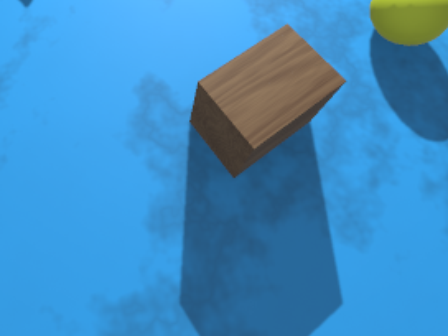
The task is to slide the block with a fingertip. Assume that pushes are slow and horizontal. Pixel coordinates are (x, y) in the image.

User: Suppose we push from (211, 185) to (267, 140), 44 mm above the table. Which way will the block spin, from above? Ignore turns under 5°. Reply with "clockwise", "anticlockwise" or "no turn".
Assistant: anticlockwise
